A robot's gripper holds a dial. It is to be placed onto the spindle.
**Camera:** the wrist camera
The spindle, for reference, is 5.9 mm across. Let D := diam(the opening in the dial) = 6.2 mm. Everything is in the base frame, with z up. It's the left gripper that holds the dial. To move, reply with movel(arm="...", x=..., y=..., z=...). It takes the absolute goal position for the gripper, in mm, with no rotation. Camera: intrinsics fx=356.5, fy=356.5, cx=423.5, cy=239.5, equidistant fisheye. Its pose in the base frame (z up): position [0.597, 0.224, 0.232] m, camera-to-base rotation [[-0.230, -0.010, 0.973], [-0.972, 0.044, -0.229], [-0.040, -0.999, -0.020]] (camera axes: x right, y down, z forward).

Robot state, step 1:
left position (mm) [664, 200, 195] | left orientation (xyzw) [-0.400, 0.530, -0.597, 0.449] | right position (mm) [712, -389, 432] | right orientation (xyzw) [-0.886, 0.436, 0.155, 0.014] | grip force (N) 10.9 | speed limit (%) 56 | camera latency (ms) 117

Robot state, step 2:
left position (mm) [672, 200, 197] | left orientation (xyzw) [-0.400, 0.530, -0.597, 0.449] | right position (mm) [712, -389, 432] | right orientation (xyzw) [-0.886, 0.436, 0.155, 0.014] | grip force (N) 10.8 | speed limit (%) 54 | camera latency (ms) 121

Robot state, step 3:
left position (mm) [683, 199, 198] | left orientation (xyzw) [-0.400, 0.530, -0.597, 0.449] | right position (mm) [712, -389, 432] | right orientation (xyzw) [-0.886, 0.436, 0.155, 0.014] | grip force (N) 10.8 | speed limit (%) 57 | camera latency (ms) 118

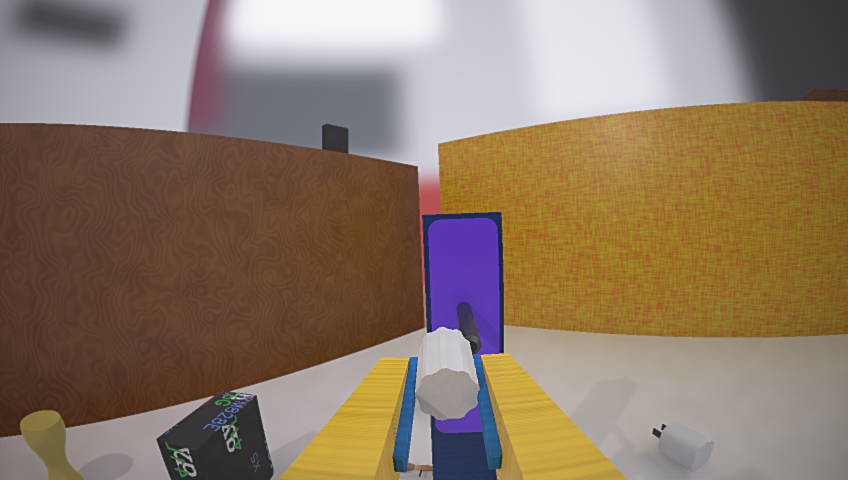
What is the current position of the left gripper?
[683, 199, 198]
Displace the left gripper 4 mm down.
movel(arm="left", x=683, y=199, z=194)
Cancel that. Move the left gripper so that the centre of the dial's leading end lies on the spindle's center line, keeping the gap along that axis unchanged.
movel(arm="left", x=681, y=192, z=198)
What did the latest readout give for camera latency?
118 ms
